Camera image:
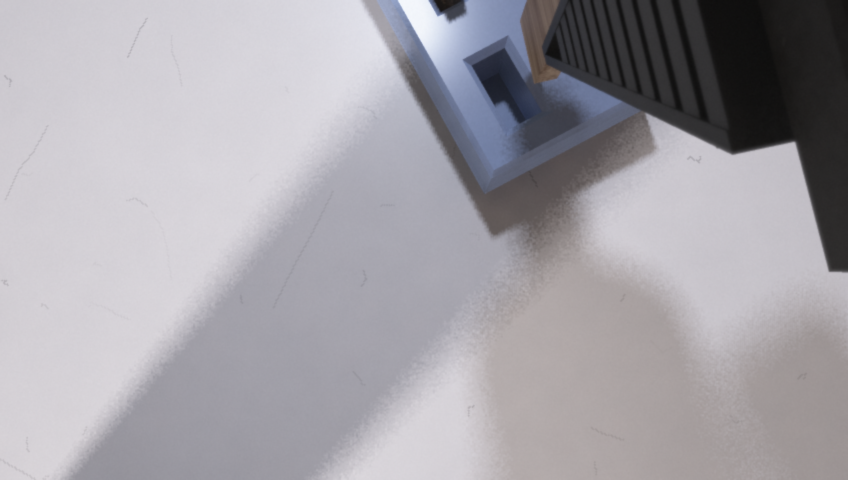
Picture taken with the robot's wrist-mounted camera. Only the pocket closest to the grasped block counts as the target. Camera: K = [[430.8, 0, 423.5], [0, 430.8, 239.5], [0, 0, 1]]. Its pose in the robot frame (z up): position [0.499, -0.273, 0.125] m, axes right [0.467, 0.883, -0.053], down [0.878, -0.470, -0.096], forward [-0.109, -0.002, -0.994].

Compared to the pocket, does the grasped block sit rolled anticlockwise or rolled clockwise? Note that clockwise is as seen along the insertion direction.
clockwise
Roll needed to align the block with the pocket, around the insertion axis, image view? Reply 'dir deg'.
ccw 16
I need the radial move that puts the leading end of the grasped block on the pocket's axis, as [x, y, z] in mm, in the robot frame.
[0.3, -6.3, 0.0]
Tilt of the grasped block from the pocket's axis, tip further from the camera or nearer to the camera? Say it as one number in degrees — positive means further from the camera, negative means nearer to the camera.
2
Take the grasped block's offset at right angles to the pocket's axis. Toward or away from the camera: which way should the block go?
Toward the camera
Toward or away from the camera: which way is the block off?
Away from the camera
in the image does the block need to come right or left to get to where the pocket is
left
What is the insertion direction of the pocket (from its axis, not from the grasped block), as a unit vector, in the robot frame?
[0.00, 0.00, -1.00]
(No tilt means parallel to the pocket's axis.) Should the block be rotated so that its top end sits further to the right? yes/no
no
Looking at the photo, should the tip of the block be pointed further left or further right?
It should be pointed further right.
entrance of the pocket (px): (507,85)
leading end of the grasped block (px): (537,50)
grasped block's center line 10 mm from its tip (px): (549,26)
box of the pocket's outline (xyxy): [471, 44, 543, 127]
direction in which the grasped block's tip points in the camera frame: [0.03, 0.05, 1.00]
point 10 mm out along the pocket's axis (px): (513,65)
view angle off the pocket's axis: 26°
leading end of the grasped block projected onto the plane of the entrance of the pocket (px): (529,72)
